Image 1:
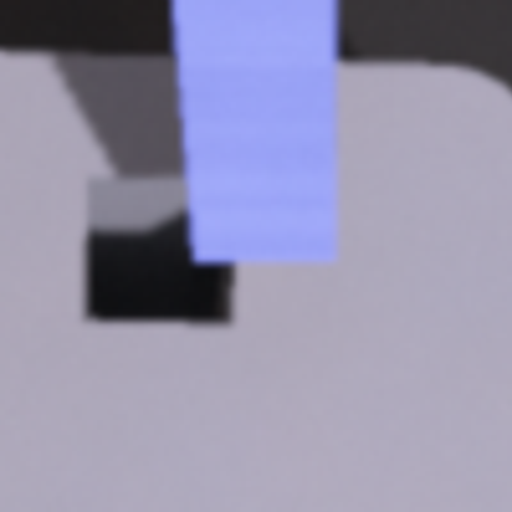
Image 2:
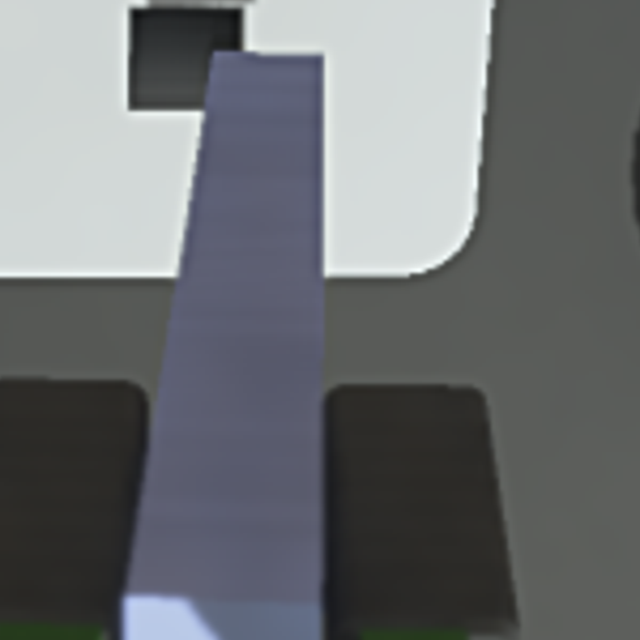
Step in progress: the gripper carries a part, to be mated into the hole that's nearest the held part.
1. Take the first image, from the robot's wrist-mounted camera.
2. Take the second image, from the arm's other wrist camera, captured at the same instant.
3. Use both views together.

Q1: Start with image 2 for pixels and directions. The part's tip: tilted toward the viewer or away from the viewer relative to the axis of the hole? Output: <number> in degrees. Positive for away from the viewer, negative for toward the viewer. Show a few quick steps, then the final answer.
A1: If it were straight, the part would be seen about 29° from end-on
It's seen about 20° from end-on
Its rear end leans 29 - 20 = 9° toward the viewer, so its tip points away from the viewer
Answer: 9
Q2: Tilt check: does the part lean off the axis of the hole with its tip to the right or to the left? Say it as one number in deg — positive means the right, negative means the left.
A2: 4
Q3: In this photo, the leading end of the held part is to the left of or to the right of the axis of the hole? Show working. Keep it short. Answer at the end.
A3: Tip at (268, 105), hole at (186, 59)
Gap along the axis ≈ 7.8 mm
Pushed straight in, it lands at (263, 50)
Its miss has a component of 77.1 px to the right
Scale that way ≈ 14.63 px/mm
Offset = 77.1 / 14.63 = 5.3 mm
Answer: right
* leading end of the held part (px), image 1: (265, 197)
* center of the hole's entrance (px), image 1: (160, 250)
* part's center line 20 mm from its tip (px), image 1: (257, 12)
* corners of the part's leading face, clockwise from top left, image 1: (197, 134), (335, 135), (334, 261), (194, 260)
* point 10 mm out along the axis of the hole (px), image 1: (165, 194)
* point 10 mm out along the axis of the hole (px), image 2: (187, 131)
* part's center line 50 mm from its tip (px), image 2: (235, 509)
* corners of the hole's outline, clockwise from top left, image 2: (127, 6), (245, 6), (244, 110), (128, 110)
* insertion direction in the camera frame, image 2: [-0.04, -0.53, 0.85]
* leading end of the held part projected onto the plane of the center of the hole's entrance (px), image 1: (257, 240)
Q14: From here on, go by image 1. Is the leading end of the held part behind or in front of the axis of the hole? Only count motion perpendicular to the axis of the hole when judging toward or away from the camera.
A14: behind
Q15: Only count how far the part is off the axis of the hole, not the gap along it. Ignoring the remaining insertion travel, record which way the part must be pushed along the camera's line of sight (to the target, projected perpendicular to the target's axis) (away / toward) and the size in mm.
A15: Toward, 1.2 mm
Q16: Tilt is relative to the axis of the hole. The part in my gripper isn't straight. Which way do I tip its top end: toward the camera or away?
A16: Toward the camera.
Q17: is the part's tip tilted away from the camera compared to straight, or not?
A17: no
